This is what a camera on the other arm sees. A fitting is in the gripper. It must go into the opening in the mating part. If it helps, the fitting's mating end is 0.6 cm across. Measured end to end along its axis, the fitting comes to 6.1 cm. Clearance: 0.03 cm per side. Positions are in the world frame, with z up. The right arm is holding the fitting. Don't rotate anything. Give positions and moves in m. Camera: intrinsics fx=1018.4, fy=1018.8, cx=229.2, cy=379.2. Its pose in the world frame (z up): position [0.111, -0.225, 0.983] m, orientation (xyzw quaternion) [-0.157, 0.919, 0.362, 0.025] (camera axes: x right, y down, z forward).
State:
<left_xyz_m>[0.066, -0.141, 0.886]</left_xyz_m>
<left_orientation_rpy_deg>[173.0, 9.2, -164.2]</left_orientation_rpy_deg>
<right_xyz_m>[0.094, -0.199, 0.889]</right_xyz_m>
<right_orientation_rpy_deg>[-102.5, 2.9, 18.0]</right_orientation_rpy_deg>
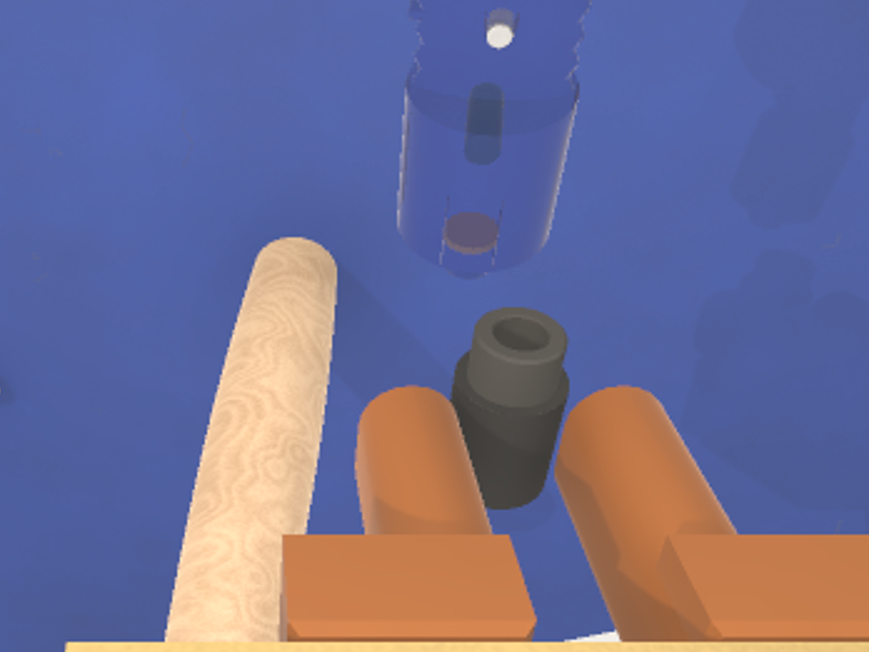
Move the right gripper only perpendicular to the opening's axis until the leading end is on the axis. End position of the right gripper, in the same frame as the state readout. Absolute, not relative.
[0.087, -0.201, 0.890]
